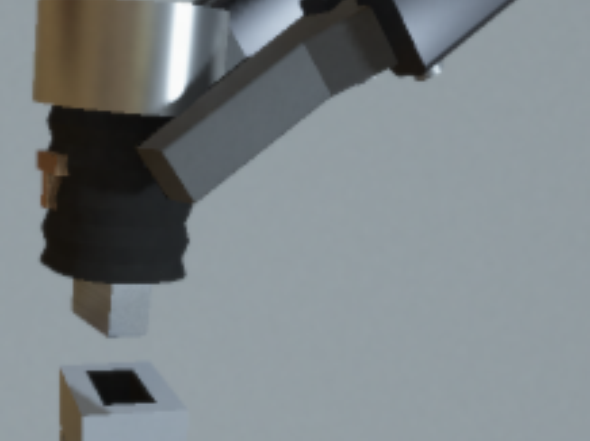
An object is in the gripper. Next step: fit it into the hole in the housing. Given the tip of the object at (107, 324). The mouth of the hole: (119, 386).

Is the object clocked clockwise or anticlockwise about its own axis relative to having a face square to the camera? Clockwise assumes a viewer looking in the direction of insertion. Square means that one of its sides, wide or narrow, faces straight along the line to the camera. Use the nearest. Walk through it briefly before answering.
Across its tip, its midline runs from (89, 324) to (125, 323)
Square to the camera, that would run from (88, 322) to (127, 325)
So it's rolled about 25° anticlockwise
Answer: Anticlockwise
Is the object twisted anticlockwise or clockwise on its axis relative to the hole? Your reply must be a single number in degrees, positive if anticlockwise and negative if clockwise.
14
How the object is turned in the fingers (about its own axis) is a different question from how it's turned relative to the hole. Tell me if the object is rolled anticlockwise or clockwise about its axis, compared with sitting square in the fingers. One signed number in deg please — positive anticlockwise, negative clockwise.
3
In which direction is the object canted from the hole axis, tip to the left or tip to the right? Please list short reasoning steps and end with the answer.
Tip at (107, 324)
50 mm back along its center line: (129, 42)
If it were straight, that would be at (110, 41)
The difference has a component of 18.8 px to the right
At about 5.87 px/mm, that's 18.8 / 5.87 = 3.2 mm
Its rear end leans asin(3.2 / 50) = 4° that way, so its tip points to the left
Answer: Left
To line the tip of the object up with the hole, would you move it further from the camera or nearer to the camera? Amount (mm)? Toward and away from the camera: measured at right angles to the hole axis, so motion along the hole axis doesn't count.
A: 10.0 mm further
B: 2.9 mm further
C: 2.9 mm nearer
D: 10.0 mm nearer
D
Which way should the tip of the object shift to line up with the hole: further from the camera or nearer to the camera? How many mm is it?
Nearer, 10.0 mm
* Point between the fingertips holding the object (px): (112, 168)
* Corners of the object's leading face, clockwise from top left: (73, 312), (107, 311), (145, 335), (108, 338)
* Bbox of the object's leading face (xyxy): [73, 311, 145, 338]
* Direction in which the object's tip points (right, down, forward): [-0.08, 0.96, 0.27]
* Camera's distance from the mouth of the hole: 15.9 cm
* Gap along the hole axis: 8.7 mm
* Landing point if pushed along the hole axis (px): (107, 368)
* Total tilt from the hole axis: 4°
